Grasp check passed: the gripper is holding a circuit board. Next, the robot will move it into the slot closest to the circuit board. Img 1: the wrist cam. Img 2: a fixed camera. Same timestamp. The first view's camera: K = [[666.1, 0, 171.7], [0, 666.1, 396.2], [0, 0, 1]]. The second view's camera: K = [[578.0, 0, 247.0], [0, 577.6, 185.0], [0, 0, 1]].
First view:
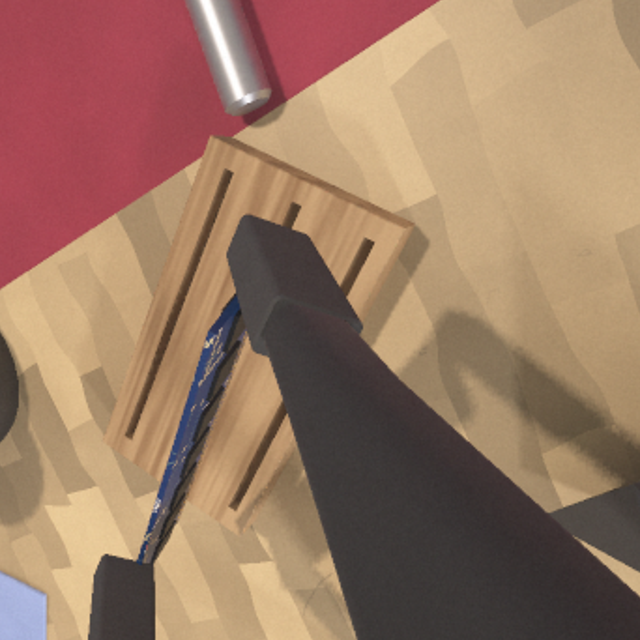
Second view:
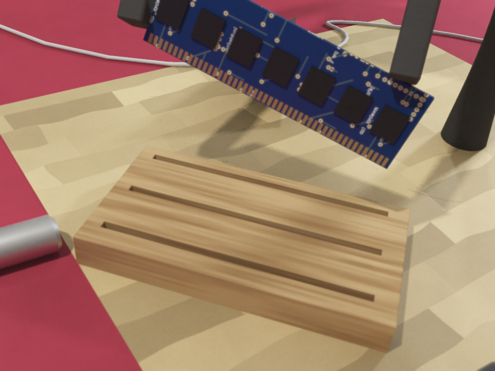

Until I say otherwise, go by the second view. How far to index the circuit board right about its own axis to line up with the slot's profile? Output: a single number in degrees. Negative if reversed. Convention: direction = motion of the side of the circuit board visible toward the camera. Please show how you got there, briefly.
Across its leading end, its midline runs from (150, 43) to (380, 165)
Matched to the slot, that would run from (149, 43) to (380, 164)
So it's rolled about 1° left
Answer: 1
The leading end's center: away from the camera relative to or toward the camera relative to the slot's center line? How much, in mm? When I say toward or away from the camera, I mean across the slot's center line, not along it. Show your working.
The second view: leading end at (264, 103), slot at (266, 184)
The first view: leading end at (215, 413), slot at (292, 390)
Let g be the gap along the axis, d the offset away from the second view's camera, and s the offset to the right in the second view
s ≈ -4.2 mm
In the second view it looks 28.4 mm out along the axis: 0.79 g + 0.62 d + 0.01 s = 28.4
In the first view it looks 18.7 mm out along the axis: 0.45 g - 0.49 d + 0.75 s = 18.7
Solving: g = 41.3 mm, d = -6.7 mm
Answer: Toward, 6.7 mm
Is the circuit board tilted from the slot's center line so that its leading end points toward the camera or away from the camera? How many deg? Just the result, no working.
Toward, 5°
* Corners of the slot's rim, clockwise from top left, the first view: (362, 240), (373, 245), (237, 509), (229, 504)
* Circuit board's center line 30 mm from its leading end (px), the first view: (161, 493)
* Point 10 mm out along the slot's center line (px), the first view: (280, 400)
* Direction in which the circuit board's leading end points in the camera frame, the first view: [0.45, -0.59, 0.67]
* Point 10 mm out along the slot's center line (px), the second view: (268, 164)
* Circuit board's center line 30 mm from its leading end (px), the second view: (301, 28)
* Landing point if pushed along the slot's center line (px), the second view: (254, 193)
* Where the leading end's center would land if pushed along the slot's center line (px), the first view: (276, 371)
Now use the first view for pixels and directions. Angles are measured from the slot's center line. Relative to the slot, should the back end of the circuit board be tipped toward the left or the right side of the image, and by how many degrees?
Toward the left side, 2 degrees
